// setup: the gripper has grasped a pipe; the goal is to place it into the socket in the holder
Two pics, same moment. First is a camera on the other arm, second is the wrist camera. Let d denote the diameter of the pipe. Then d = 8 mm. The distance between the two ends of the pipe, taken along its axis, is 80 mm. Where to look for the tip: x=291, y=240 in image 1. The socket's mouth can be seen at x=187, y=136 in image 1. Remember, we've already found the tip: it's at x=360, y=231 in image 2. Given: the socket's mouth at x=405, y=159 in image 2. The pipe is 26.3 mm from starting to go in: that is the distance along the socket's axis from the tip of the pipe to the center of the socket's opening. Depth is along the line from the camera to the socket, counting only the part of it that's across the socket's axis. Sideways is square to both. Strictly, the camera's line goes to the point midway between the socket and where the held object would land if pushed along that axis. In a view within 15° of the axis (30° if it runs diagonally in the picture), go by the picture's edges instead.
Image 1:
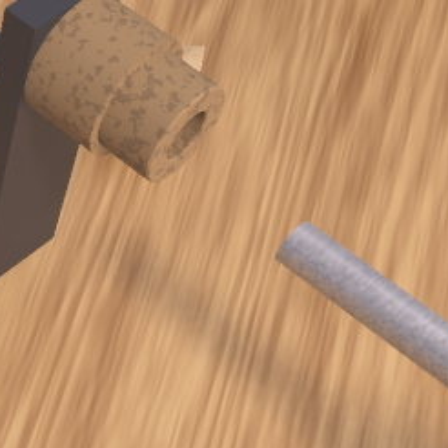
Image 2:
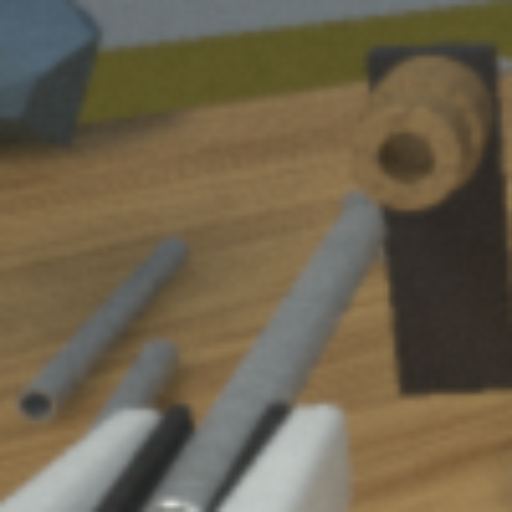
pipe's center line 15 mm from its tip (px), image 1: x=363, y=293
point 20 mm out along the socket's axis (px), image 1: x=276, y=201
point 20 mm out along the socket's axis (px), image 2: x=381, y=199
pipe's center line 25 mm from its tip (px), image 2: x=319, y=299
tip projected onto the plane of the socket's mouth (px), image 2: x=394, y=175
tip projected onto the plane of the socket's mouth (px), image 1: x=174, y=154
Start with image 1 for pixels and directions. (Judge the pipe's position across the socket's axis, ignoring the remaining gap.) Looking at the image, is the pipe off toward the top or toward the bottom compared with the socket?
It's off toward the bottom of the image.
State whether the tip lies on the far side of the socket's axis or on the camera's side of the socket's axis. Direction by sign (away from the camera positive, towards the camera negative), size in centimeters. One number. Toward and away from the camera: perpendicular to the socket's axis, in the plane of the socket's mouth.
0.06
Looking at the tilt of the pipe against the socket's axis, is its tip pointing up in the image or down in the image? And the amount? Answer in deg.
0°
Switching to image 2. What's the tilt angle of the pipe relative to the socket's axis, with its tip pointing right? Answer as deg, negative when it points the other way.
0
